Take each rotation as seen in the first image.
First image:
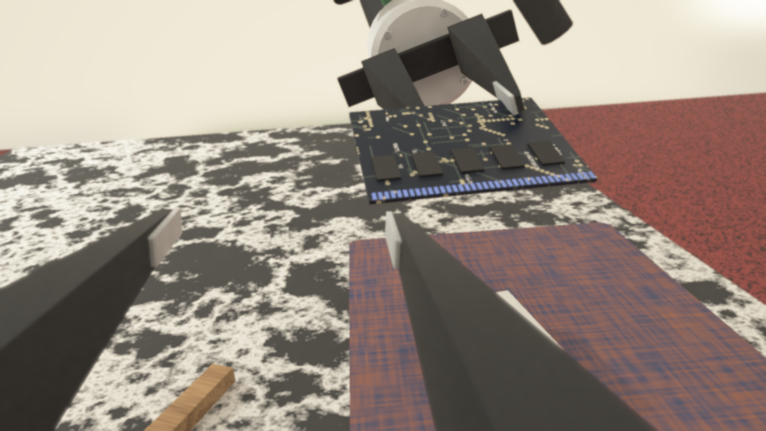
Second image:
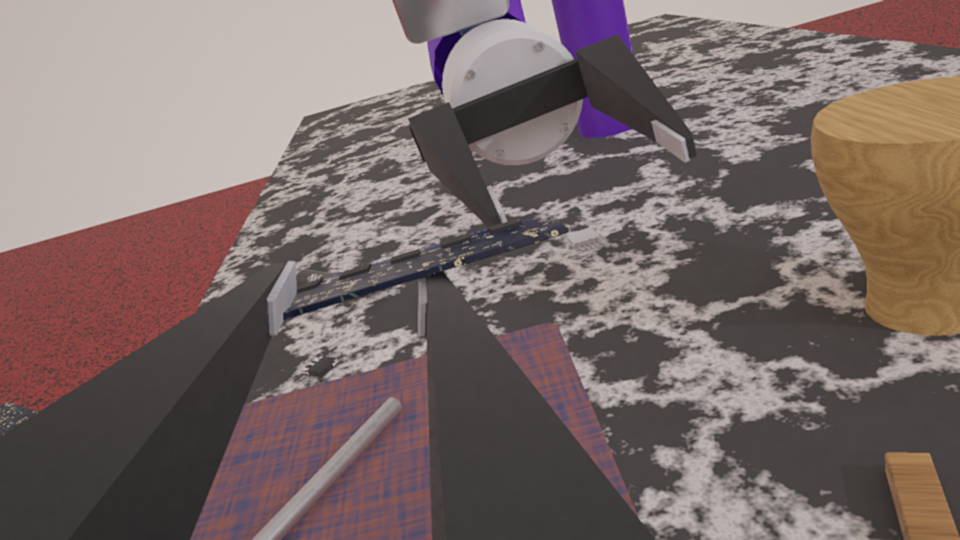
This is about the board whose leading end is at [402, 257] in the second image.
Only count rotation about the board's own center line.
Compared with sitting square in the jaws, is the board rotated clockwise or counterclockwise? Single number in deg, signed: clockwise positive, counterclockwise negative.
18
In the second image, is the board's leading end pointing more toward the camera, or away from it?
away
